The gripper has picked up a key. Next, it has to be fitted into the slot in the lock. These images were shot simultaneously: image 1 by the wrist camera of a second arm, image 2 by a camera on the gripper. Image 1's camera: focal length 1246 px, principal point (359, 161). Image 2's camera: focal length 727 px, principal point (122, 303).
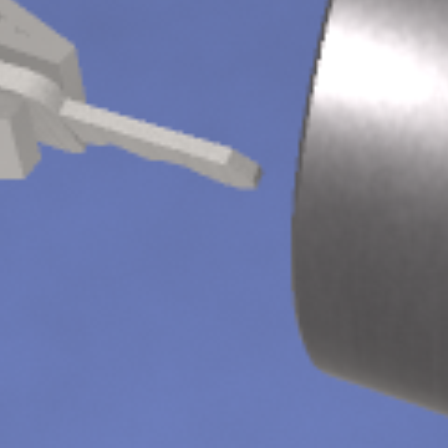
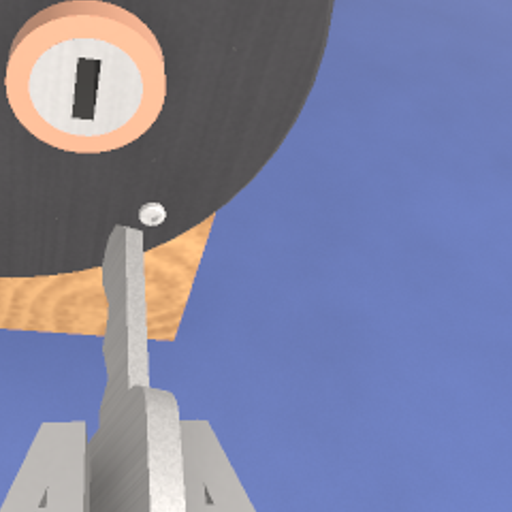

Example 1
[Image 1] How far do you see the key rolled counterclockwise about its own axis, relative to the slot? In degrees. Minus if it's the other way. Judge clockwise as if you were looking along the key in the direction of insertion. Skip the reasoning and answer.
-15

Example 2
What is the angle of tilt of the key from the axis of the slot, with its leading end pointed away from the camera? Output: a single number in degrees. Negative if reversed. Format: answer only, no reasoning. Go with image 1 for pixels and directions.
0

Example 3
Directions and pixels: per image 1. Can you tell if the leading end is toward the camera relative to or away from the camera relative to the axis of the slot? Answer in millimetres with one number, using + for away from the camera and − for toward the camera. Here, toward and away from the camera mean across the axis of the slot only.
6.2

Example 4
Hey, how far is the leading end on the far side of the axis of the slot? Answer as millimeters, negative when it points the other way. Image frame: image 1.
6.2
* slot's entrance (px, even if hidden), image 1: (369, 112)
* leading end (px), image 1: (258, 176)
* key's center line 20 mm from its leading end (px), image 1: (119, 134)
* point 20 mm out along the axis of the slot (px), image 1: (219, 70)
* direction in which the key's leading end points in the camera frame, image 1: [0.92, 0.27, -0.26]
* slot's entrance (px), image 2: (86, 89)
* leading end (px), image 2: (120, 233)
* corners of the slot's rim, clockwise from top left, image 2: (77, 57), (101, 59), (93, 120), (71, 117)
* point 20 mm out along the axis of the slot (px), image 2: (82, 198)
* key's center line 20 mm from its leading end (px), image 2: (122, 363)
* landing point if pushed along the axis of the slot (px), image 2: (119, 164)
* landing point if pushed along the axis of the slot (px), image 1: (356, 206)
